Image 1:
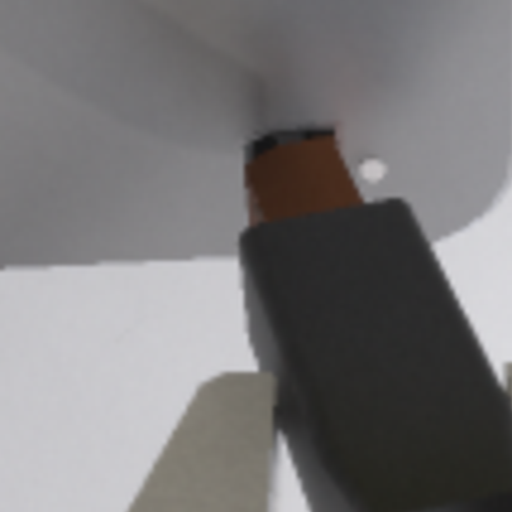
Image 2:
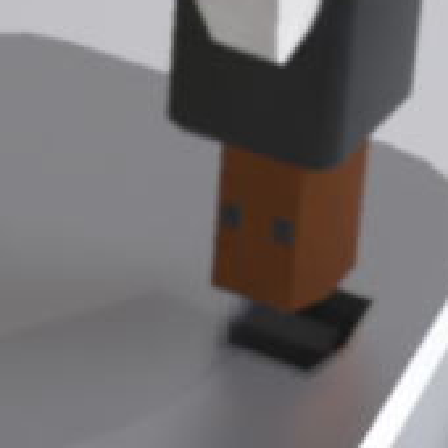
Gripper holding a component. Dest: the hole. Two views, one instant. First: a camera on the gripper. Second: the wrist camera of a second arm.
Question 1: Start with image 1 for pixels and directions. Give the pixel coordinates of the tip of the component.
(290, 184)

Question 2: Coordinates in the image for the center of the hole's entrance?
(292, 171)

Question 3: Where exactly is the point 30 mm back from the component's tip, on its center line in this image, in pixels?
(393, 425)

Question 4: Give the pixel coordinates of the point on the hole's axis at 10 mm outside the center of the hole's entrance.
(290, 248)

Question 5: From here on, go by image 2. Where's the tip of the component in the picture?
(274, 276)

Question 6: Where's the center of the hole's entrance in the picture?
(291, 318)

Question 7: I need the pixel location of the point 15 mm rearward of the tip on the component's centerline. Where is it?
(293, 68)

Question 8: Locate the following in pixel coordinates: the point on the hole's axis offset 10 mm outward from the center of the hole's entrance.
(291, 206)

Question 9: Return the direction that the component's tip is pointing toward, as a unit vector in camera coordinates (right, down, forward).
[-0.04, 0.91, 0.41]

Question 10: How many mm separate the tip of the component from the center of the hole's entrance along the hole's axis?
3.4 mm

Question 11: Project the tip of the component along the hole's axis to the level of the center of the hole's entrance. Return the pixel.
(275, 313)

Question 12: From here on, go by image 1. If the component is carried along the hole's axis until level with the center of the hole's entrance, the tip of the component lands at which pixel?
(290, 159)

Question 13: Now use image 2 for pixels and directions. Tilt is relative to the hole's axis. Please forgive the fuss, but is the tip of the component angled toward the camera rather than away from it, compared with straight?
Yes

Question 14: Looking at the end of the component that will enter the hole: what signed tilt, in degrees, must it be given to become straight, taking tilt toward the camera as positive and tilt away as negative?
-13.9°

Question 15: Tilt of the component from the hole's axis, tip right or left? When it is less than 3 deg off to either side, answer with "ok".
Left

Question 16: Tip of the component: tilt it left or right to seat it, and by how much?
Right by 4.6°

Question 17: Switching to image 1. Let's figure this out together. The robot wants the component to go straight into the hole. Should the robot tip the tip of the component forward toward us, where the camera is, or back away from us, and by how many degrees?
Forward toward us, 3.3 degrees.

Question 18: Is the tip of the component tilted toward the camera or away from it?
away
